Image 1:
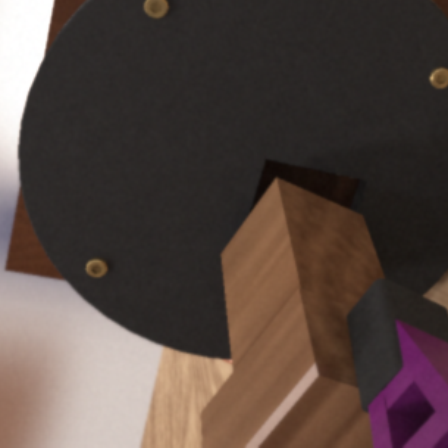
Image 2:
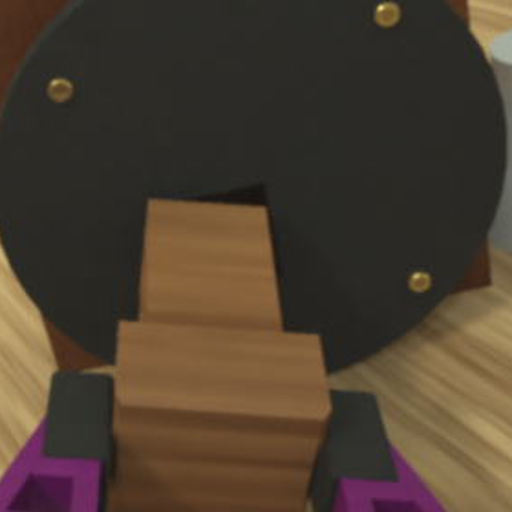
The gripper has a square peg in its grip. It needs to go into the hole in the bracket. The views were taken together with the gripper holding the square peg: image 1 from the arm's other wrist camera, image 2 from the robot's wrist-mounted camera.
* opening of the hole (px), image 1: (303,215)
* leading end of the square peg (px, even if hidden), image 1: (291,233)
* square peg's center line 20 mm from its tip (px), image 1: (307,302)
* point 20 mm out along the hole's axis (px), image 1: (312,272)
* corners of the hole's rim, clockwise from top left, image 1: (266,160), (367,181), (337,267), (240,249)
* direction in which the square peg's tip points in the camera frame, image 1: [-0.19, -0.49, 0.85]
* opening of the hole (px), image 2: (217,244)
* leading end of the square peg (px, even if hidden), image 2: (200,246)
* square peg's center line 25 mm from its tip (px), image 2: (205,341)
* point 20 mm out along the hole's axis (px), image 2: (232,305)
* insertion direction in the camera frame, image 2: [-0.02, -0.44, 0.90]
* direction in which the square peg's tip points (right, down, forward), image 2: [0.05, -0.56, 0.83]
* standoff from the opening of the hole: 2 mm
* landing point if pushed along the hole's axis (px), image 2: (199,240)
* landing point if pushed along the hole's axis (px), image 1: (291,227)
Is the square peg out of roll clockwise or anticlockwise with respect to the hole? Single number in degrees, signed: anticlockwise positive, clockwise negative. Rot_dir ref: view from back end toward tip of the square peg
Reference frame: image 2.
-16
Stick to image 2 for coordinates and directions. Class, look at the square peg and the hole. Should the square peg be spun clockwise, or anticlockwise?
anticlockwise
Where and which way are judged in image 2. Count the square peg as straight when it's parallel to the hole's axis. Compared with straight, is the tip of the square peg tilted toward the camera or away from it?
The tip is tilted 6° toward the camera.
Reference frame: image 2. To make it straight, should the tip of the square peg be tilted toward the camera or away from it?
The tip should be tilted 6° away from the camera.
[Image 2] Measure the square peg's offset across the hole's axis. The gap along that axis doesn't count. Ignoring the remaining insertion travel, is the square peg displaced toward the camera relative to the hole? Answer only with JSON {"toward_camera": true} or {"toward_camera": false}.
{"toward_camera": true}
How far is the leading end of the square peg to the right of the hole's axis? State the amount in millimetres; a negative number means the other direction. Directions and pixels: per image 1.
-3
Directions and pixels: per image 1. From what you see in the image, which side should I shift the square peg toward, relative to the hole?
The right
